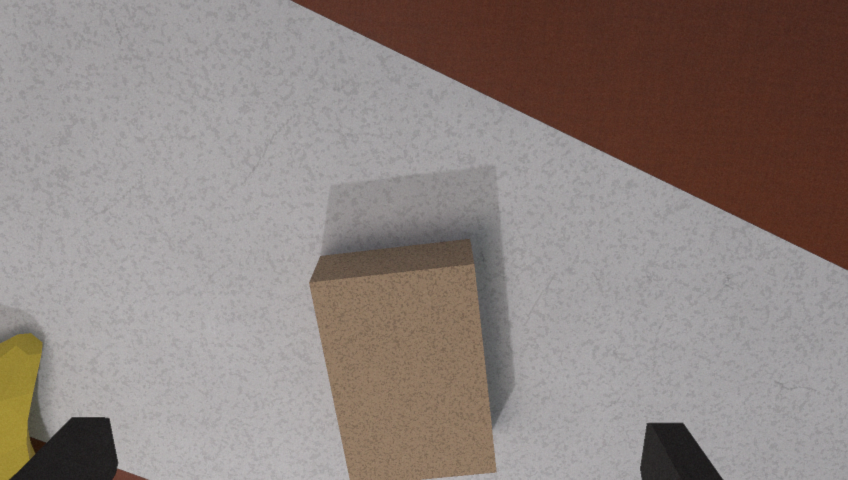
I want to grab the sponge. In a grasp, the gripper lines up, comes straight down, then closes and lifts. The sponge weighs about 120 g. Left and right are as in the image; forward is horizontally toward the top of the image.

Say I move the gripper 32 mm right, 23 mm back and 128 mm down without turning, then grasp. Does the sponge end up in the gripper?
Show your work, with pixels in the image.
Open fingertips: (350, 282) and (618, 284)
Their height above the table: 9 mm
Way in: a finger hits the sponge at (332, 313).
Answer: No

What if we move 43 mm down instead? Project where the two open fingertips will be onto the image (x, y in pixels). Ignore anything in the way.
(188, 335) and (592, 339)

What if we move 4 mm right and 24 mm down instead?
(175, 376) and (627, 380)

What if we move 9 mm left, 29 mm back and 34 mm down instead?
(155, 449) and (554, 453)
